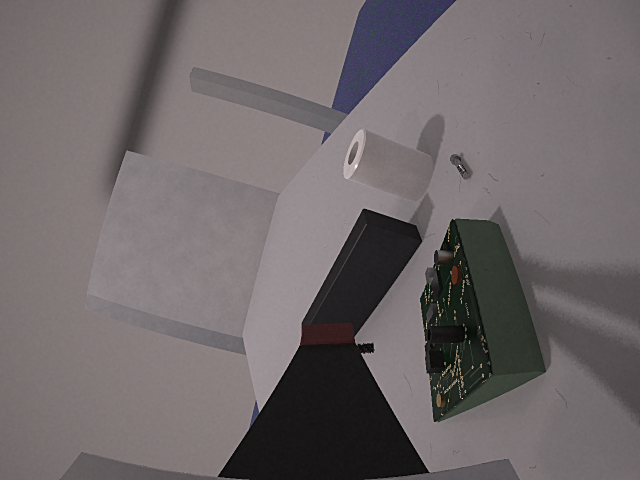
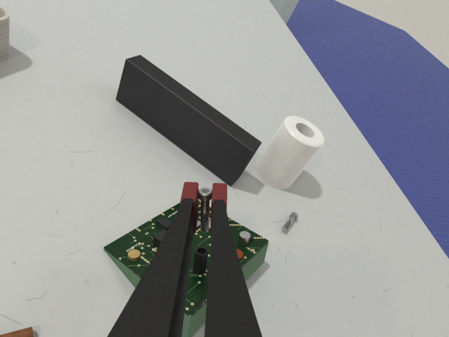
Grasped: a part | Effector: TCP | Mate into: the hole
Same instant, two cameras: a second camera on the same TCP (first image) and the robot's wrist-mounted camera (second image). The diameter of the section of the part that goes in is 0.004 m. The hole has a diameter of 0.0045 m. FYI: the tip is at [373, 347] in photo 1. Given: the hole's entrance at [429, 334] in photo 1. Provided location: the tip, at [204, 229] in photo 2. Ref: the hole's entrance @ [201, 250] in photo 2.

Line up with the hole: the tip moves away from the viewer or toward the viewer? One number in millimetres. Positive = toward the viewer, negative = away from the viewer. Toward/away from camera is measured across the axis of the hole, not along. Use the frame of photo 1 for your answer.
-9.2
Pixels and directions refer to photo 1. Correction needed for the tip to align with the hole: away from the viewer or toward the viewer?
Away
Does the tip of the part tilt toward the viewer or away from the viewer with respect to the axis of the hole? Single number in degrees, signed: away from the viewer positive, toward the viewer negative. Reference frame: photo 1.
-2
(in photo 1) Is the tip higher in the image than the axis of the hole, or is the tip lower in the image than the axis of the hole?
Lower
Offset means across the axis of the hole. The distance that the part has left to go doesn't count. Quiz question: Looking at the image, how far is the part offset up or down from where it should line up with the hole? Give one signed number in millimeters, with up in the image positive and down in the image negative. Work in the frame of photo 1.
-4.8 mm
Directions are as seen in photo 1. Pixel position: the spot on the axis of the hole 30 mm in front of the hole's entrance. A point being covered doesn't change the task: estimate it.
[351, 334]
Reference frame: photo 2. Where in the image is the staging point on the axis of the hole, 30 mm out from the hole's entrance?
[207, 203]
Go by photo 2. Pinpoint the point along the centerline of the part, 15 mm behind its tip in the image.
[205, 203]
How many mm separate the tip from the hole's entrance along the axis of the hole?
22.9 mm
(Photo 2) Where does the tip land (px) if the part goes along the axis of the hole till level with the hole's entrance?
[200, 265]
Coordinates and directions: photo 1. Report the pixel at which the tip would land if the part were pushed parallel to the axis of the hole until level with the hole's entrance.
[436, 347]
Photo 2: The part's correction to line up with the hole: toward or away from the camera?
Away
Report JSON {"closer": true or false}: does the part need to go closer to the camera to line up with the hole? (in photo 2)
{"closer": false}
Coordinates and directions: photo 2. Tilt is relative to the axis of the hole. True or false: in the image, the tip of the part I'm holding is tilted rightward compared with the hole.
True
